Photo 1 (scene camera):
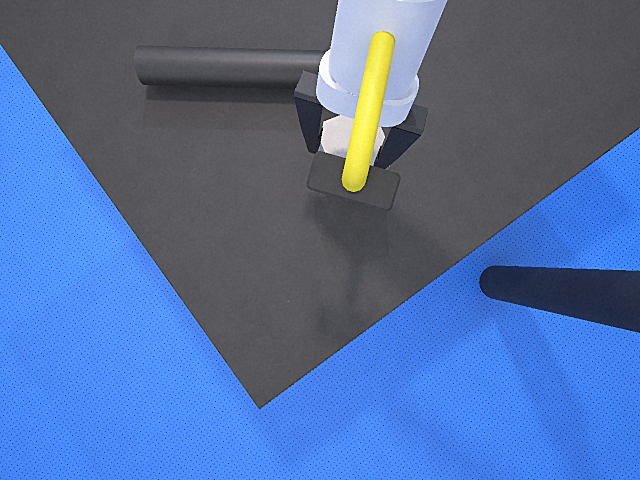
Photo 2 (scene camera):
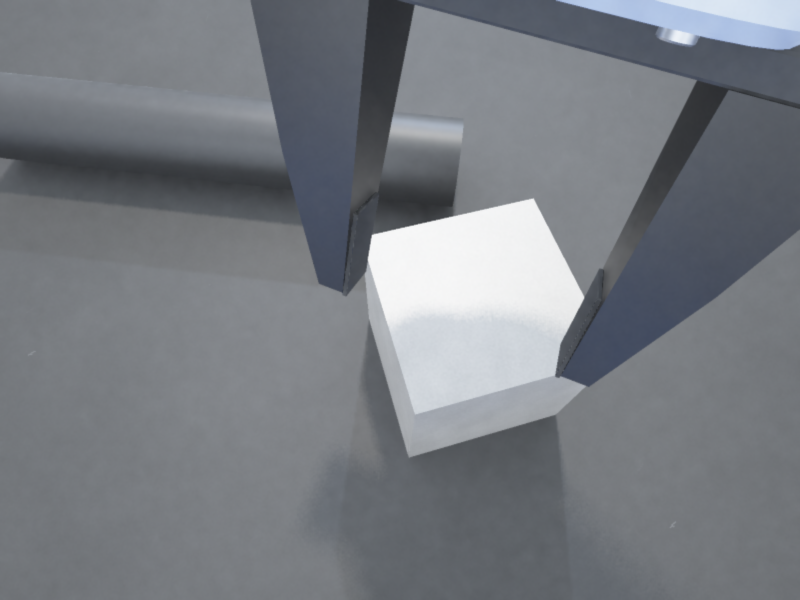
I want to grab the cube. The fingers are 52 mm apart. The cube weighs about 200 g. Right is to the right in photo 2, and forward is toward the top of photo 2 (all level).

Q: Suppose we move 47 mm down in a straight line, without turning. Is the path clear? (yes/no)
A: no
